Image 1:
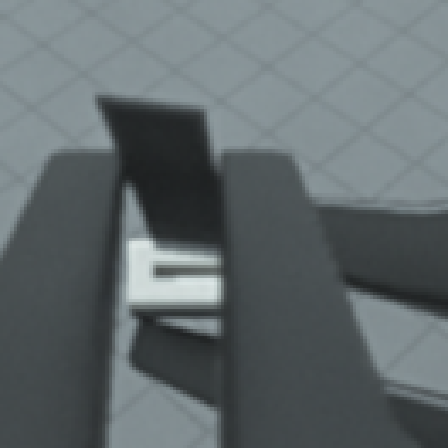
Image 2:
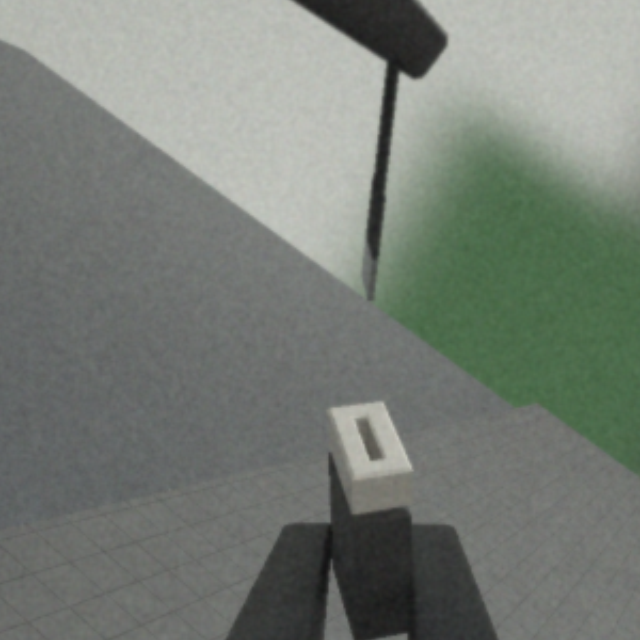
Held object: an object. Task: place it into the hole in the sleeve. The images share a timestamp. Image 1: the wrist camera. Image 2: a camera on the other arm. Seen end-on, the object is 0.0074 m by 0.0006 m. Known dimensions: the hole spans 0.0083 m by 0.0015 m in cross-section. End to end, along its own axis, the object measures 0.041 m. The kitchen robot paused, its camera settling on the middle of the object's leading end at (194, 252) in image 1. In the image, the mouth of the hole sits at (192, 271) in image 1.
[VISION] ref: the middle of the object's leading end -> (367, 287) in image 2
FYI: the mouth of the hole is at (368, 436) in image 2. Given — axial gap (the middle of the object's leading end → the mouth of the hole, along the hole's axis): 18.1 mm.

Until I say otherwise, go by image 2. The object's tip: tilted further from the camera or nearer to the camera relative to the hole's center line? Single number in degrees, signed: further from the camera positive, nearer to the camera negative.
-6.9

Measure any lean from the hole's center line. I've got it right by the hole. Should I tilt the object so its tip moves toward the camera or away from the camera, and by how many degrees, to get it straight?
Tip away from the camera, 6.9°

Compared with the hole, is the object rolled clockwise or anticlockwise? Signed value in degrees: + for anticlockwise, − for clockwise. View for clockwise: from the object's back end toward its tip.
-8.4

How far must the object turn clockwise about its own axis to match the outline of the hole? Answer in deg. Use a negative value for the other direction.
-8.4

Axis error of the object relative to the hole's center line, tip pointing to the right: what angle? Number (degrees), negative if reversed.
-6.5

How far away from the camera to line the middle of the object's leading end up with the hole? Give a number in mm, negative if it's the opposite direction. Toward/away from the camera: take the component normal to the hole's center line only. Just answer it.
-0.1

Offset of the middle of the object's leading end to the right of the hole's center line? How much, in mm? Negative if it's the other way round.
0.0

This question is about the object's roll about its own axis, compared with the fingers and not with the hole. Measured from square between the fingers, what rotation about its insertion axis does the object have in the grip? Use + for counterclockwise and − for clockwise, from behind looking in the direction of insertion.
-8.6°

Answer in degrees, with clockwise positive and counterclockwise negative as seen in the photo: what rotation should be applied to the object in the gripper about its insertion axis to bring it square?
-8.6°

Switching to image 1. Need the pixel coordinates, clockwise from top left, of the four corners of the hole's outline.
(153, 264), (232, 264), (232, 278), (152, 278)

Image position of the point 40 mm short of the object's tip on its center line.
(151, 108)

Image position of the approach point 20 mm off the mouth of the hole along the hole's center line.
(196, 250)

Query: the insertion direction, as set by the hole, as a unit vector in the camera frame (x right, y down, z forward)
[-0.11, 0.28, 0.96]

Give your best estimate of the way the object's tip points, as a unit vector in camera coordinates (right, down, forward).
[-0.01, 0.40, 0.91]

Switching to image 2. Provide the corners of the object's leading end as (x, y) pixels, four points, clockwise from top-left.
(361, 274), (367, 274), (373, 301), (367, 300)

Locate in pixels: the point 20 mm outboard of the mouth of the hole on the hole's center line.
(367, 269)

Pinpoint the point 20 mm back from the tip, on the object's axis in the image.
(391, 74)

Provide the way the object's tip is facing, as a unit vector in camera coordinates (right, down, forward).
[-0.16, 0.88, 0.45]

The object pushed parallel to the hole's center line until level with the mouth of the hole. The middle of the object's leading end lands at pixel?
(368, 435)

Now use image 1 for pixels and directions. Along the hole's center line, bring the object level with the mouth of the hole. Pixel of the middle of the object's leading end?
(192, 271)

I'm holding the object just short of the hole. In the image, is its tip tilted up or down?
Down
